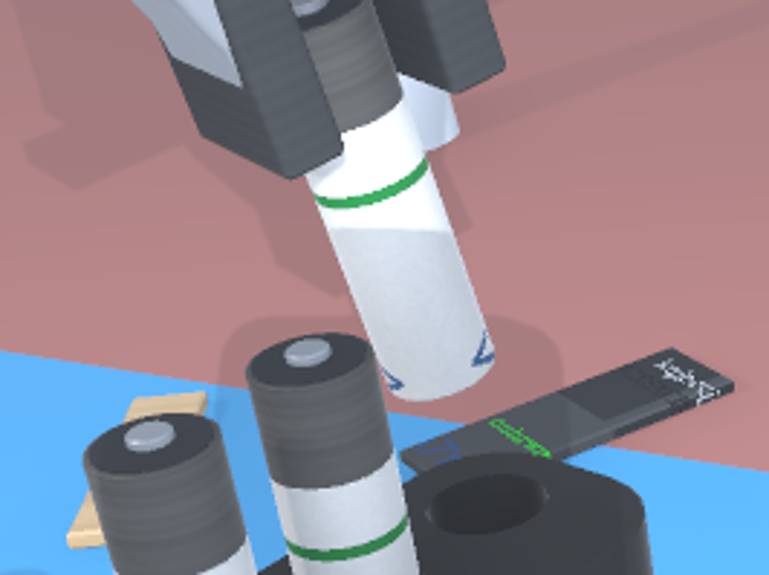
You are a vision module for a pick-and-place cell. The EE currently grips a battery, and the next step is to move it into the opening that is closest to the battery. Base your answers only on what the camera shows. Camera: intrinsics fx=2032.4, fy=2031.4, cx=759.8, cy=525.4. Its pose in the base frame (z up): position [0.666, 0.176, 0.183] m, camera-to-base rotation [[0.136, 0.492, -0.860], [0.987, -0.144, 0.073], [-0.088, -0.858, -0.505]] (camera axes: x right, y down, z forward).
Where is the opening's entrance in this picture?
(487,503)

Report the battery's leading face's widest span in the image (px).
112 px

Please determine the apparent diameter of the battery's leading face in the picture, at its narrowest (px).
53 px

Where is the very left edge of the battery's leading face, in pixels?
(389,387)

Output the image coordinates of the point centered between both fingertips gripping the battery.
(353,103)

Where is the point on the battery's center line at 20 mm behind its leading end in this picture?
(392,236)

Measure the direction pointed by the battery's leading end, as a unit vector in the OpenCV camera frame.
[0.22, 0.79, 0.58]

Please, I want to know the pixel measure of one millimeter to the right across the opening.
8.0

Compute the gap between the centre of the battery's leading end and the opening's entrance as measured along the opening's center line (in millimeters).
12.0 mm

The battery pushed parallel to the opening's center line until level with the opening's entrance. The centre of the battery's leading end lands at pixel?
(457,453)

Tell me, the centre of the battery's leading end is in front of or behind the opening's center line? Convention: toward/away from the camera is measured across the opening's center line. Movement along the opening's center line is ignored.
Behind

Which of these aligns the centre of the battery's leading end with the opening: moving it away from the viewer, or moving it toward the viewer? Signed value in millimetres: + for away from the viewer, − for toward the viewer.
-15.1

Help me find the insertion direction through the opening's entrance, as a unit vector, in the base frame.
[0.00, 0.00, -1.00]

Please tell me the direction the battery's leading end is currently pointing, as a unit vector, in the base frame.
[-0.08, 0.14, -0.99]

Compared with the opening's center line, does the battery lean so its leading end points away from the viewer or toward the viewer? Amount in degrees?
Away, 4°

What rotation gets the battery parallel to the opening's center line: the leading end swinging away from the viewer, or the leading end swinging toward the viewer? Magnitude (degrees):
Toward, 4°

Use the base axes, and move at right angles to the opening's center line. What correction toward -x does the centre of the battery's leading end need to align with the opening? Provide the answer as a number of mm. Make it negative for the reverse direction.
-14.9

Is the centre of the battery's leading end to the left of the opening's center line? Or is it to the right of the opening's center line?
Left

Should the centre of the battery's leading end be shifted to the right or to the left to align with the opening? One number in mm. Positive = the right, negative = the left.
2.5

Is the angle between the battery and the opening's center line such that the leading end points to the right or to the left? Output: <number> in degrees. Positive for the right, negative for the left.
9

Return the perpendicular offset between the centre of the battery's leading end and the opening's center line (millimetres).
15.3 mm
